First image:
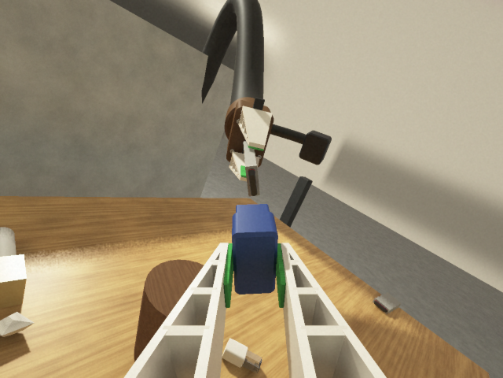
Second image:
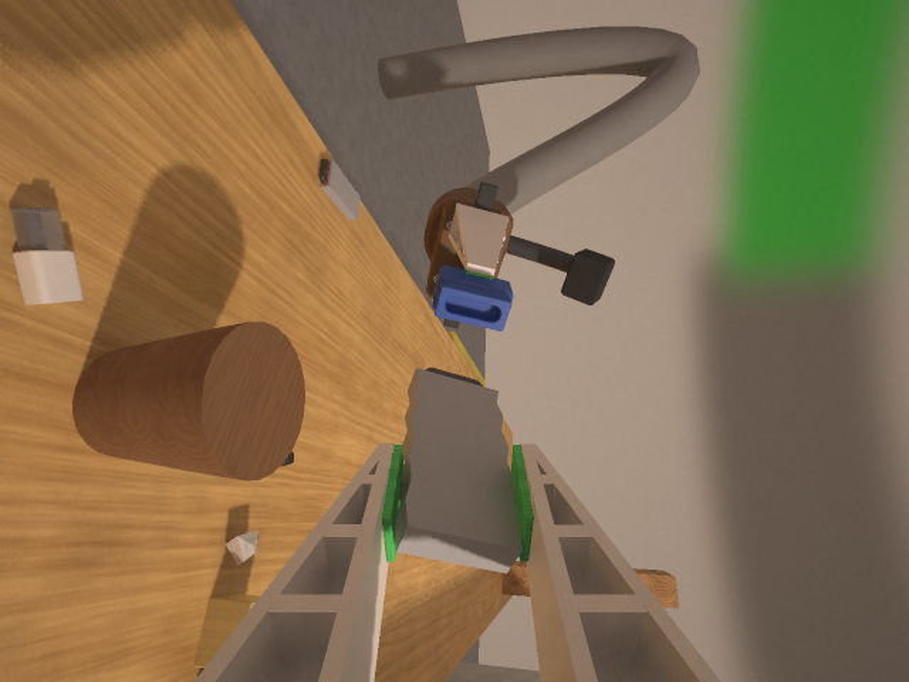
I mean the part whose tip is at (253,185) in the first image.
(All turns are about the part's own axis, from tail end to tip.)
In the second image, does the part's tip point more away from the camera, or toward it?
Away
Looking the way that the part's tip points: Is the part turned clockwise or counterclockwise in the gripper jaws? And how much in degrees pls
Clockwise, 19.8 degrees
